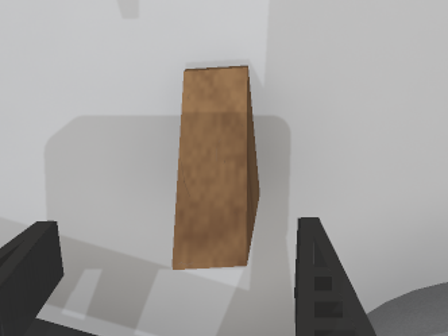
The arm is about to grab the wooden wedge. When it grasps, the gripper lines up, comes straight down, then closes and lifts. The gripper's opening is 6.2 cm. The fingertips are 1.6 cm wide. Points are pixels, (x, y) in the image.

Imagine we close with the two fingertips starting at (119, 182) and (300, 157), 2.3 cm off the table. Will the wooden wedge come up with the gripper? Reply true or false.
true
